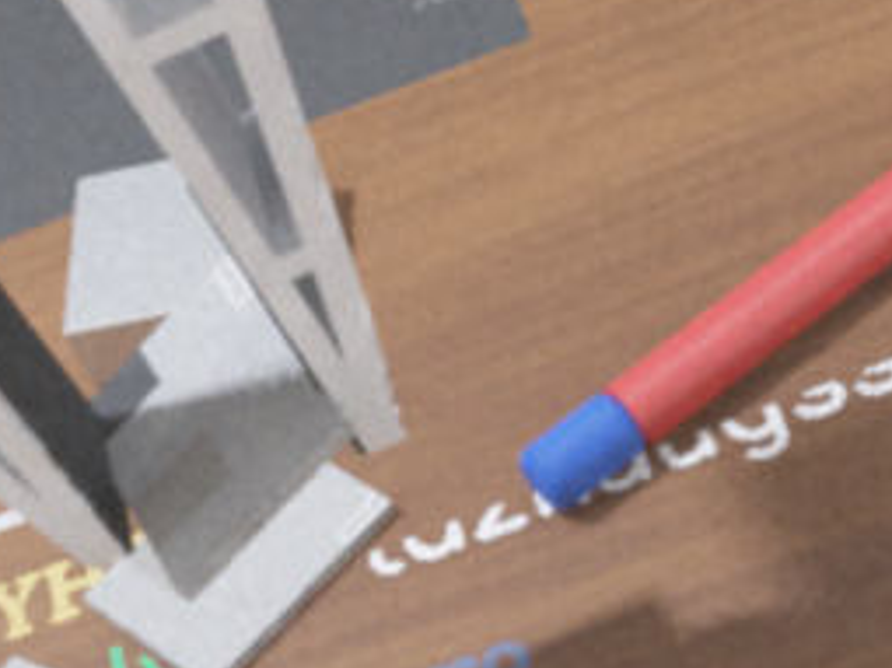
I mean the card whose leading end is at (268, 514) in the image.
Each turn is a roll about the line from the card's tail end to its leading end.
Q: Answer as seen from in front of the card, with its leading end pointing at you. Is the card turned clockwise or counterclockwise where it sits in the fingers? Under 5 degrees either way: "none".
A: counterclockwise
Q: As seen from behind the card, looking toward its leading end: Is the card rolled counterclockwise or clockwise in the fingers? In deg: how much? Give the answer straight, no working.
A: clockwise, 18 degrees
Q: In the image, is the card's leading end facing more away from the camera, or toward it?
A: toward
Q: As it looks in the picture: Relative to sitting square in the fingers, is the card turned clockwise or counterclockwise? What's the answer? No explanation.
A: counterclockwise
